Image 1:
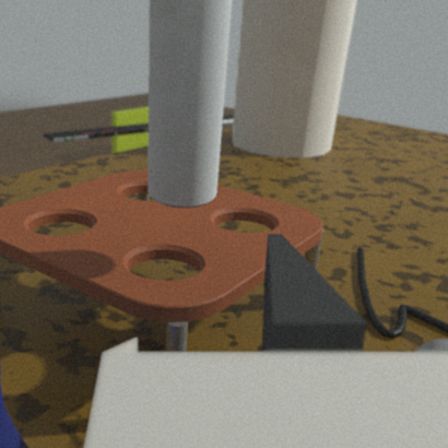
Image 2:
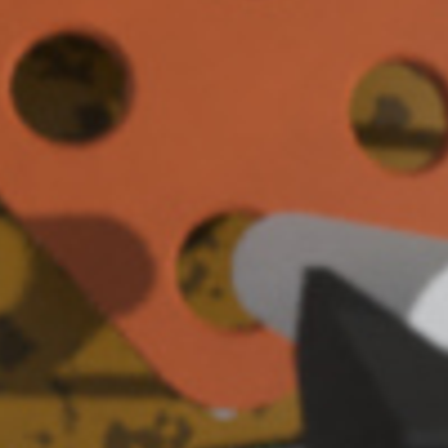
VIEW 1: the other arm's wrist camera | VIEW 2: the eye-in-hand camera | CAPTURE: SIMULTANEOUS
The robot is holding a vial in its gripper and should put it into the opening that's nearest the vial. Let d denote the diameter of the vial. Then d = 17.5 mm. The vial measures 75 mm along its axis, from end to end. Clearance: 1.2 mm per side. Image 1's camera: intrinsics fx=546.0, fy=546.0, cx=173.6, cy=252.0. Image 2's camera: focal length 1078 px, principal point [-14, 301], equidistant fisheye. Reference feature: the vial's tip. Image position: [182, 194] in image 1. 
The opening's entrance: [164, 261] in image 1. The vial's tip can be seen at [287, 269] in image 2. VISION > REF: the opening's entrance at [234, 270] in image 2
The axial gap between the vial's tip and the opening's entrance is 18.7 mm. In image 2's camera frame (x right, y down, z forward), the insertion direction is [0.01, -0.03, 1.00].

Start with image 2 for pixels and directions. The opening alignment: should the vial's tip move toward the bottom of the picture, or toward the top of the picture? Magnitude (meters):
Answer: down, 0.0001 m
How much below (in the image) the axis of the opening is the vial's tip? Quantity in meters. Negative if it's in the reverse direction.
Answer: -0.0001
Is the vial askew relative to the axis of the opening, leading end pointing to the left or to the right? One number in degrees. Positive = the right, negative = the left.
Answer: 1.4
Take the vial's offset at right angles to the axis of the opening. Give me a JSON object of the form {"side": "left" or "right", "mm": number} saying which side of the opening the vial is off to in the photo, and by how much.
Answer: {"side": "right", "mm": 4.1}
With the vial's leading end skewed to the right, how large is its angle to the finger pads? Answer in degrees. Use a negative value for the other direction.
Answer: 2.6
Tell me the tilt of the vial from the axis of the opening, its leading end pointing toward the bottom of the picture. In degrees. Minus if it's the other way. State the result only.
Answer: -5.8
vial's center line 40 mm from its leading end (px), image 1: [189, 27]
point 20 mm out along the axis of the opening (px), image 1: [166, 190]
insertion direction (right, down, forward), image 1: [-0.04, 0.90, 0.42]
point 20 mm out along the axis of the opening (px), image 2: [263, 270]
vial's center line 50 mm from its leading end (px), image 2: [398, 315]
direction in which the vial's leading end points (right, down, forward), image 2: [0.03, -0.13, 0.99]
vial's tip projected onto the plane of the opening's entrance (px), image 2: [257, 270]
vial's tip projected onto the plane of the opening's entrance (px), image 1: [179, 260]
